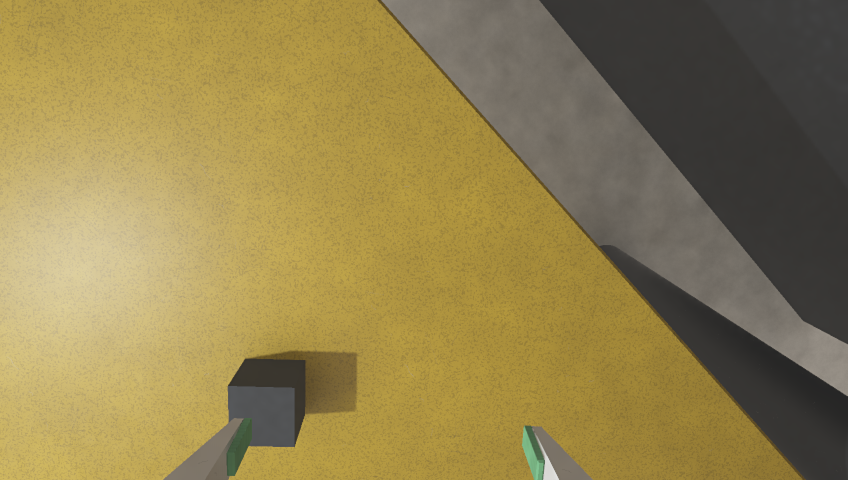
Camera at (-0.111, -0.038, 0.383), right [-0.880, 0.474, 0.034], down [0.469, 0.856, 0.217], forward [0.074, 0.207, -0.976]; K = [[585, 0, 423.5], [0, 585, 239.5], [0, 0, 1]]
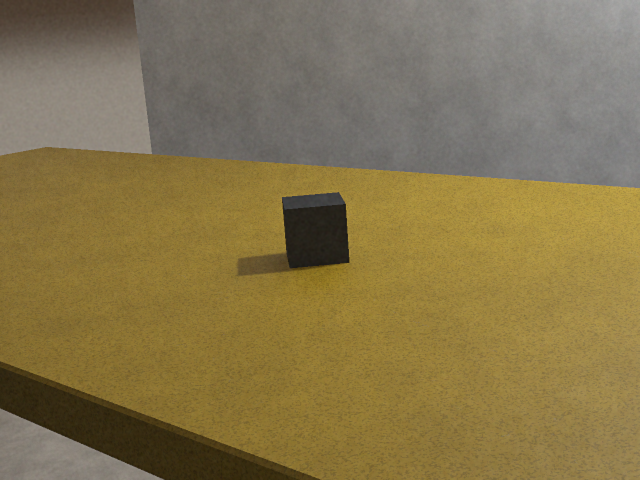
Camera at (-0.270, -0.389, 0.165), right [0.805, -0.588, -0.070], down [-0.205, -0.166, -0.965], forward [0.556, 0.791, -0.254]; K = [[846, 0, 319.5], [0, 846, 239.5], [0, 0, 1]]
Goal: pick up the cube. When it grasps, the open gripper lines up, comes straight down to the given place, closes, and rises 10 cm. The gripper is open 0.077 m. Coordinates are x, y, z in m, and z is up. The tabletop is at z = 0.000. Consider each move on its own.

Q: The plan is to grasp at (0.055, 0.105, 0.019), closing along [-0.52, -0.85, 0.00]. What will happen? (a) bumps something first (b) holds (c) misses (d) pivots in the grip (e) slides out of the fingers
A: b

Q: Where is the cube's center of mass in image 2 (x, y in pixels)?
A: (314, 229)

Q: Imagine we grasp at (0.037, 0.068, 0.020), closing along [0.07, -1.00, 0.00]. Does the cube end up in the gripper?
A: No

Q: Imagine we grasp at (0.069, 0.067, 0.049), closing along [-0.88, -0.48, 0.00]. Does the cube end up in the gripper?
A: No

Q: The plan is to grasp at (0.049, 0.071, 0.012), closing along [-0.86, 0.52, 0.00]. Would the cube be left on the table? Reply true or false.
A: false

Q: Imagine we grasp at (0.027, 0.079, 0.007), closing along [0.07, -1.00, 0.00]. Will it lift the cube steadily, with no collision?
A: No

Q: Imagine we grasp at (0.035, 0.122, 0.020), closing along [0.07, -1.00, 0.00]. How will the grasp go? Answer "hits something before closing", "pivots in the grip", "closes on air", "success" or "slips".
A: hits something before closing

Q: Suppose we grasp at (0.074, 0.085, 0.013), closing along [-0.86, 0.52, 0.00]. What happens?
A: It's held firmly, and lifts cleanly.
